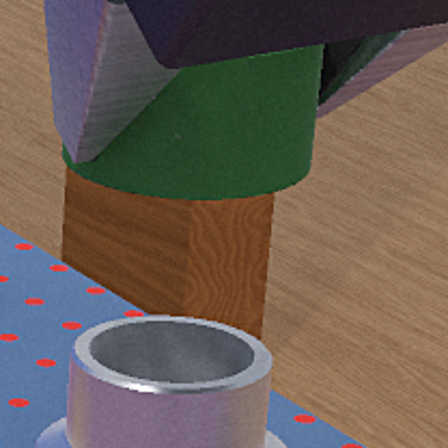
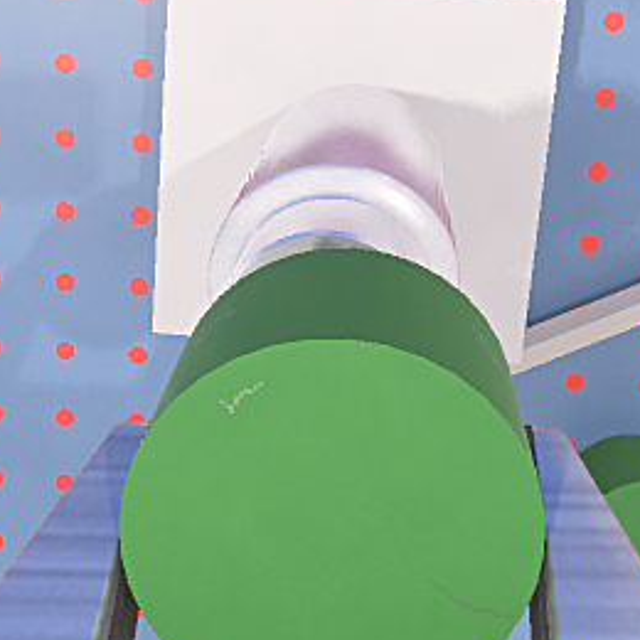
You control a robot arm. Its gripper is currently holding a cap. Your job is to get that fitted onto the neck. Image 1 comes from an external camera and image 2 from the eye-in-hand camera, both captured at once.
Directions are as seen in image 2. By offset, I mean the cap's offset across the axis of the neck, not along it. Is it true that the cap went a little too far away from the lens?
No
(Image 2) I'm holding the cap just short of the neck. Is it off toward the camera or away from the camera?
It's off toward the camera.
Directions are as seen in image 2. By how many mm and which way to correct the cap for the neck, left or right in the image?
3.3 mm left
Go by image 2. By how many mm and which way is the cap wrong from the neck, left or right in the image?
3.3 mm right
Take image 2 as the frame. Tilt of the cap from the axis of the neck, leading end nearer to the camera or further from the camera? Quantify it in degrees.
0 degrees
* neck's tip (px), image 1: (171, 351)
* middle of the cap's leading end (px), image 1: (185, 160)
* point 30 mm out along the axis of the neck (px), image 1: (186, 155)
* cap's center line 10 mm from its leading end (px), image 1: (191, 93)
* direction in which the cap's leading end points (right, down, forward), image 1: [0.00, 0.88, 0.47]
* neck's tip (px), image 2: (325, 335)
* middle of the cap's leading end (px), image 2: (344, 407)
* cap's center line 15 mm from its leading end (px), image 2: (336, 497)
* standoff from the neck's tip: 27.1 mm
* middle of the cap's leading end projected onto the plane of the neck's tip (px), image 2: (355, 299)
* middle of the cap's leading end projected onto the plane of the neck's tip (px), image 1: (171, 334)
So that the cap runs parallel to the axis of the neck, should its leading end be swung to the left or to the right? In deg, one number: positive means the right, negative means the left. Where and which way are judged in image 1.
0
